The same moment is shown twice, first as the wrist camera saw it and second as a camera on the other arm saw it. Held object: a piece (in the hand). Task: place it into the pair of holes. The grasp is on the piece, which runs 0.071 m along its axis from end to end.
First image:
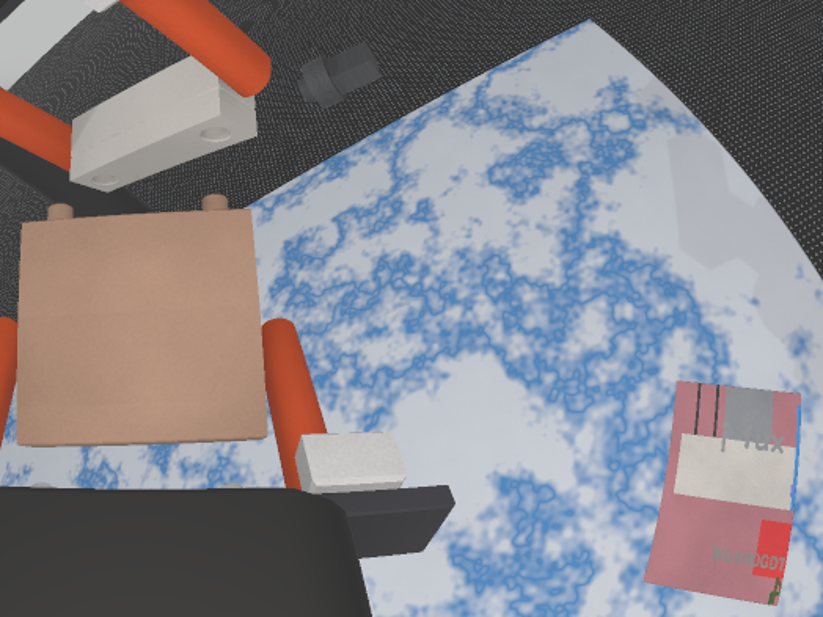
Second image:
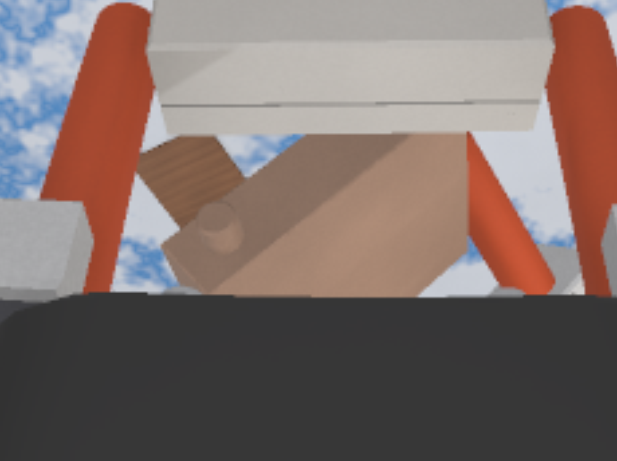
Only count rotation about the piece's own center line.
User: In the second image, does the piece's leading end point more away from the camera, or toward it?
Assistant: Toward
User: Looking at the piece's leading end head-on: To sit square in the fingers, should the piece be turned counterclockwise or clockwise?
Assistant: Counterclockwise
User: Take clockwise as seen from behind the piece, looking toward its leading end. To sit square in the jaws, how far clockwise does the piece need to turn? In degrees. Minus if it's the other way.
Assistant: 4.8
